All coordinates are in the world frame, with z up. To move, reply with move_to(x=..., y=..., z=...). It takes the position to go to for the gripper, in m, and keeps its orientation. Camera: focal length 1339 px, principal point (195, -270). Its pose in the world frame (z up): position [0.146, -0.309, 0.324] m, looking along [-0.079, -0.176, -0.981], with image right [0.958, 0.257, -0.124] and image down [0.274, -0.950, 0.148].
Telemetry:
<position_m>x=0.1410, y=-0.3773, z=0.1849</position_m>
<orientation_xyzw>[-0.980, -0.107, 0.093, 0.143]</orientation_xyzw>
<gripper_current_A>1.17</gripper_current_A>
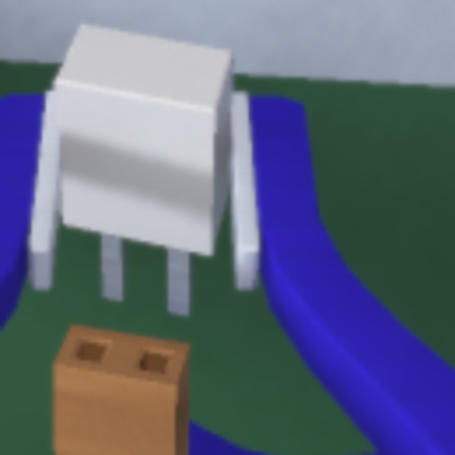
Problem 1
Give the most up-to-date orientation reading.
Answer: [-0.980, -0.107, 0.093, 0.143]
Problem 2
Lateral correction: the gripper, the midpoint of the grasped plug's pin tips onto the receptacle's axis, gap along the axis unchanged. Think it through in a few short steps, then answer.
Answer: Now at x=0.1410, y=-0.3773, z=0.1849
Move by x=-0.0036, y=-0.0006, z=-0.0026
x: 0.1410 - 0.0036 = 0.1374
y: -0.3773 - 0.0006 = -0.3779
z: 0.1849 - 0.0026 = 0.1823
So: move_to(x=0.1374, y=-0.3779, z=0.1823)
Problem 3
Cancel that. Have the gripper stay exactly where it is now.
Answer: move_to(x=0.1410, y=-0.3773, z=0.1849)
